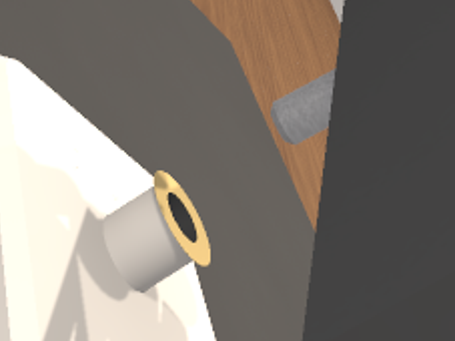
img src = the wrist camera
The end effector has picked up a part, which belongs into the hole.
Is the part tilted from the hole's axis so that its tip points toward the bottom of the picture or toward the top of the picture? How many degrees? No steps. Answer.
up, 4 deg
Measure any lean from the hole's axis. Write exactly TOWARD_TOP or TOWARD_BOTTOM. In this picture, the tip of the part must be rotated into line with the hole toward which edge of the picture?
TOWARD_BOTTOM
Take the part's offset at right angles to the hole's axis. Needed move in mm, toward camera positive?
10 mm
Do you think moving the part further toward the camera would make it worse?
No
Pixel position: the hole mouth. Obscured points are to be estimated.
(182, 217)
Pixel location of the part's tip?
(278, 126)
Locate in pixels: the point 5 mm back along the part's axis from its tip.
(314, 106)
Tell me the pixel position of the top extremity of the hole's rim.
(168, 192)
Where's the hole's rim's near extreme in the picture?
(175, 222)
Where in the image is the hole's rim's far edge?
(188, 212)
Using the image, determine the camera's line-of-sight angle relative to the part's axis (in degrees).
82 deg
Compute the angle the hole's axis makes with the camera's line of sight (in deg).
72 deg
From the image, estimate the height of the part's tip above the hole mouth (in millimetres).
12 mm
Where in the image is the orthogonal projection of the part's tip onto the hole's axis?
(276, 157)
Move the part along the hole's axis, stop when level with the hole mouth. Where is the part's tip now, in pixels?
(192, 181)
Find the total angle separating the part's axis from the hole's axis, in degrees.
4 deg
